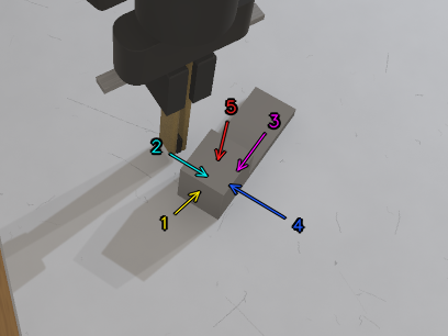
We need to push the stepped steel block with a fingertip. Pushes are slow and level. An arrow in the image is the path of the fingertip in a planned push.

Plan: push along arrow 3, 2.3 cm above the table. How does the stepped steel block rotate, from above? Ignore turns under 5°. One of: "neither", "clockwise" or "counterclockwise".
clockwise
